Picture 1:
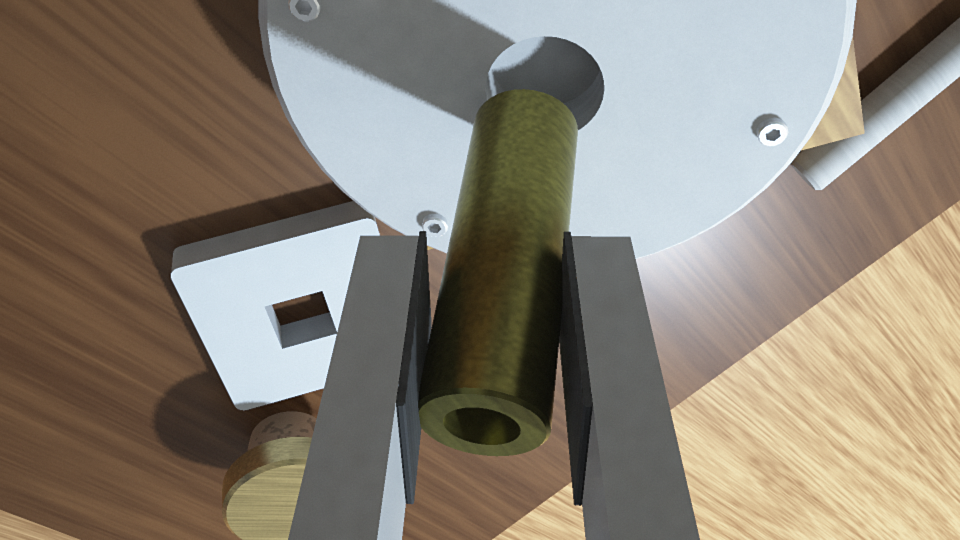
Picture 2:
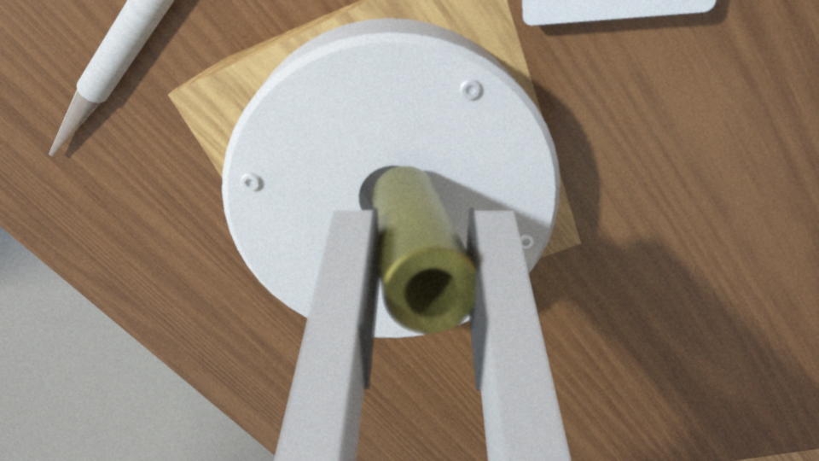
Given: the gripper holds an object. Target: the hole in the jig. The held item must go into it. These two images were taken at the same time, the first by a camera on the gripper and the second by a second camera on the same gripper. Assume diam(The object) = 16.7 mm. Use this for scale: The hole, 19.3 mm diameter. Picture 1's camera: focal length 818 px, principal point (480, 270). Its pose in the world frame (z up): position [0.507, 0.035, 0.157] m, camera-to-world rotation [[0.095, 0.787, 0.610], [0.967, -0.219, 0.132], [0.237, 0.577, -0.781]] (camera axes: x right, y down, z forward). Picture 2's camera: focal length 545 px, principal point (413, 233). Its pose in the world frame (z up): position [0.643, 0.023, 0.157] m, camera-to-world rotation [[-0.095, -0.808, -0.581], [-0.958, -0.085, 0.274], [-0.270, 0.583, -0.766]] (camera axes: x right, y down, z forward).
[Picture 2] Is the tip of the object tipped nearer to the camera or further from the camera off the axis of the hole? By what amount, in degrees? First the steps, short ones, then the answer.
Tip at (404, 197)
50 mm back along its center line: (429, 285)
If it were straight, that would be at (412, 319)
The difference has a component of 30.9 px nearer to the camera
At about 4.59 px/mm, that's 30.9 / 4.59 = 6.7 mm
Its tail end leans asin(6.7 / 50) = 8° that way, so its tip points further from the camera
Final answer: 8° further
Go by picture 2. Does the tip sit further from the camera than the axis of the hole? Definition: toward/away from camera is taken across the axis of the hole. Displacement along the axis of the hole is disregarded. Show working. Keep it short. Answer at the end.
Picture 2: tip at (404, 197), hole at (393, 198)
Picture 1: tip at (525, 130), hole at (544, 90)
Let g be the gap along the axis, d the offset away from picture 2's camera, and s the offset to the right in picture 2
s ≈ 2.8 mm
In picture 2 it looks -0.2 mm out along the axis: 0.44 g + 0.9 d - 0.02 s = -0.2
In picture 1 it looks 6.3 mm out along the axis: 0.53 g - 0.85 d = 6.3
Solving: g = 6.5 mm, d = -3.3 mm
Final answer: No
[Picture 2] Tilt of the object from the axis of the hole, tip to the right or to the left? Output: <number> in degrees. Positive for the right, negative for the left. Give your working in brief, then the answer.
Tip at (404, 197)
50 mm back along its center line: (429, 285)
If it were straight, that would be at (412, 319)
The difference has a component of 18.4 px to the right
At about 5.68 px/mm, that's 18.4 / 5.68 = 3.2 mm
Its tail end leans asin(3.2 / 50) = 4° that way, so its tip points to the left
Final answer: -4
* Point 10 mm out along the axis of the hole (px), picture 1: (543, 125)
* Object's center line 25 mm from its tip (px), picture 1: (507, 250)
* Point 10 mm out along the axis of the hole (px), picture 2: (394, 215)
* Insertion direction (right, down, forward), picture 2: [-0.04, -0.49, 0.87]
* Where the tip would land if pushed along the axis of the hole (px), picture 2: (404, 186)
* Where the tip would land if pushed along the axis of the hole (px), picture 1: (526, 107)
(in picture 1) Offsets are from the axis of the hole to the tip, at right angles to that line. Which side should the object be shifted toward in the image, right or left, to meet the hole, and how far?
Right, 2.8 mm
